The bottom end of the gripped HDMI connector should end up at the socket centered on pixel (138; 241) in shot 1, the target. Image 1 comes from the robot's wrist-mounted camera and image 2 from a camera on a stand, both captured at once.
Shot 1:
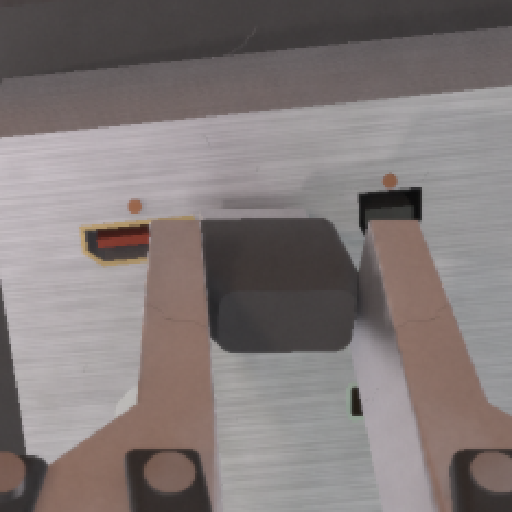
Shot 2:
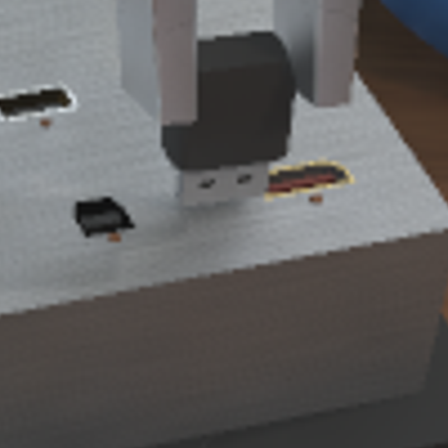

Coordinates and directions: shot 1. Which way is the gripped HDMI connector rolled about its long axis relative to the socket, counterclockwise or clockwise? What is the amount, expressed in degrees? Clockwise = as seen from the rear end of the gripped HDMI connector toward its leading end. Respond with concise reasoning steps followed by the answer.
Across its leading end, its midline runs from [199, 224] to [302, 223]
Matched to the socket, that would run from [199, 229] to [302, 218]
So it's rolled about 6° clockwise
Answer: Clockwise, 6°

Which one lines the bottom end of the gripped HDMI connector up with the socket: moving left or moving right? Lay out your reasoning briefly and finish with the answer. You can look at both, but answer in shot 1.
Leading end at [251, 223], socket at [138, 241]
Gap along the axis ≈ 1.9 mm
Pushed straight in, it lands at [249, 219]
Its miss has a component of 113.3 px right
Scale that way ≈ 7.33 px/mm
Offset = 113.3 / 7.33 = 15.5 mm
Answer: Left

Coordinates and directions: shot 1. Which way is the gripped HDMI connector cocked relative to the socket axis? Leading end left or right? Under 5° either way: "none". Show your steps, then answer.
Leading end at [251, 223]
20 mm back along its center line: [274, 288]
If it were straight, that would be at [269, 278]
The difference has a component of 3.5 px right
At about 8.41 px/mm, that's 3.5 / 8.41 = 0.4 mm
Its rear end leans asin(0.4 / 20) = 1° that way, so its leading end points left
Answer: none
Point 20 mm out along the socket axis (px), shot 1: [142, 298]
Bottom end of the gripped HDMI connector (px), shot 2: [219, 193]
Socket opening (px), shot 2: [301, 178]
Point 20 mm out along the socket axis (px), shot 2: [321, 84]
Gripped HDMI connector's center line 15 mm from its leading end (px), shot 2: [227, 119]
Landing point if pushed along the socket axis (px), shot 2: [217, 202]

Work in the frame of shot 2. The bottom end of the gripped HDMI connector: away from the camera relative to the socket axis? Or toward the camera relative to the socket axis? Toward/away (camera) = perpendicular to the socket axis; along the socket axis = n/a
Toward

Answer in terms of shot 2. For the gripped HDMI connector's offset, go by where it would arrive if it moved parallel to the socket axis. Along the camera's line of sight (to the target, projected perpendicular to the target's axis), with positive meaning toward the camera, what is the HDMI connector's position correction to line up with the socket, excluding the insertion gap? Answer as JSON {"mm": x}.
{"mm": -9.6}

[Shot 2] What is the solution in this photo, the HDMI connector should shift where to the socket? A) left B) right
B

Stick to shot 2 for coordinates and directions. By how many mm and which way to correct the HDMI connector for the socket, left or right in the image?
12.1 mm right

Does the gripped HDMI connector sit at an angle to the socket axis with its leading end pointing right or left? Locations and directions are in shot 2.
Right

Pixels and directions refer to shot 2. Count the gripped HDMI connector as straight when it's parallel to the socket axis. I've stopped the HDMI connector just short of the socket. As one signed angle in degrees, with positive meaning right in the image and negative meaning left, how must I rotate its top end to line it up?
3°
